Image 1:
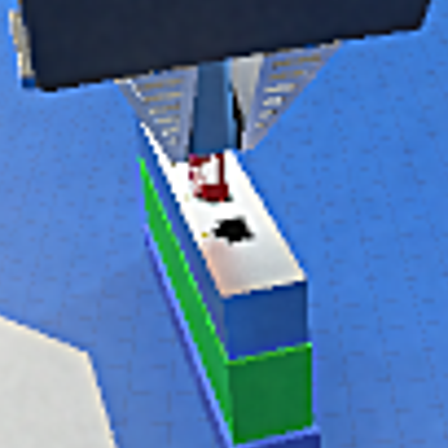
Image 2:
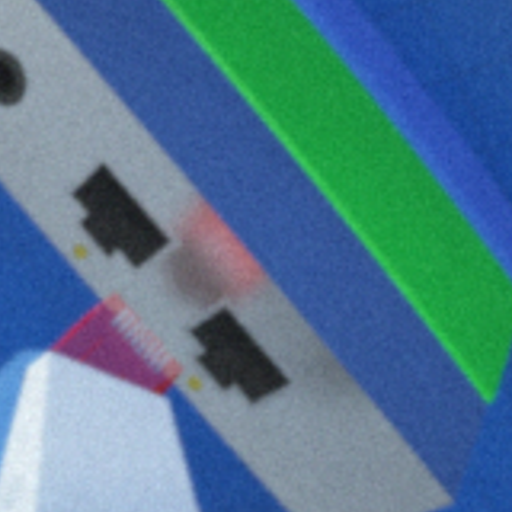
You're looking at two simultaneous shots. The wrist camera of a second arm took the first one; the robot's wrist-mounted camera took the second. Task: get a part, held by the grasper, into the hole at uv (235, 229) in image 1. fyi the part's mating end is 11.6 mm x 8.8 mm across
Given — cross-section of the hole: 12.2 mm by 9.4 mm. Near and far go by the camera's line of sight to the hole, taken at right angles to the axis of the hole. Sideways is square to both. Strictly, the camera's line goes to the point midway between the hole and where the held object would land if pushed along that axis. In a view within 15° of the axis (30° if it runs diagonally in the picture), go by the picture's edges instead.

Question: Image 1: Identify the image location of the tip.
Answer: [211, 190]

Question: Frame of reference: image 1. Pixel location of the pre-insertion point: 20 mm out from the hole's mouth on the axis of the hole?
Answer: [230, 166]

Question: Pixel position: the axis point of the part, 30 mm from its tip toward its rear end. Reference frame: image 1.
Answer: [203, 93]

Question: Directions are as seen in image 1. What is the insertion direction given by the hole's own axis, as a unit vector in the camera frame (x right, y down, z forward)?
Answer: [0.10, 0.81, 0.58]

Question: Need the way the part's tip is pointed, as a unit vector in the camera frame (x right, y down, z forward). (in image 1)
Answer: [0.09, 0.81, 0.58]

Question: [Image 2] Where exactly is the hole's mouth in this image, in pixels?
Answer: [239, 356]

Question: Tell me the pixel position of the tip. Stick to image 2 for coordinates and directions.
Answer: [134, 341]

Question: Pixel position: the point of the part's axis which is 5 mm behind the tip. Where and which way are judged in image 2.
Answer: [112, 365]

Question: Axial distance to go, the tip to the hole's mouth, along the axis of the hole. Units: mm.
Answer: 8.1 mm

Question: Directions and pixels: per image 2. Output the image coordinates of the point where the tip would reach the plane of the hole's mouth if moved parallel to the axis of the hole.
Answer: [167, 306]

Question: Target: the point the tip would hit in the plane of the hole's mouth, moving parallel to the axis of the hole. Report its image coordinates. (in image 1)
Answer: [214, 214]

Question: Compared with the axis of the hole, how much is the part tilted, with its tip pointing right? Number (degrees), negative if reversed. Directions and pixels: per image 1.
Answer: -1

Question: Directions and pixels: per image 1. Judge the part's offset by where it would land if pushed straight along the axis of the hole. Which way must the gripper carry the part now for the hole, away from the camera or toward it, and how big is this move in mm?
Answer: Toward the camera, 9.1 mm.

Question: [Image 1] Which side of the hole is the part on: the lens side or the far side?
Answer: the far side

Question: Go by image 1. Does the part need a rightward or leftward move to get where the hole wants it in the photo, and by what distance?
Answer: Rightward, 5.5 mm

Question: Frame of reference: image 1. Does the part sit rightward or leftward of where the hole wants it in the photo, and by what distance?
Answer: Leftward, 5.5 mm

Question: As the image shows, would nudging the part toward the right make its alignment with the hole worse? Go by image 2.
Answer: No
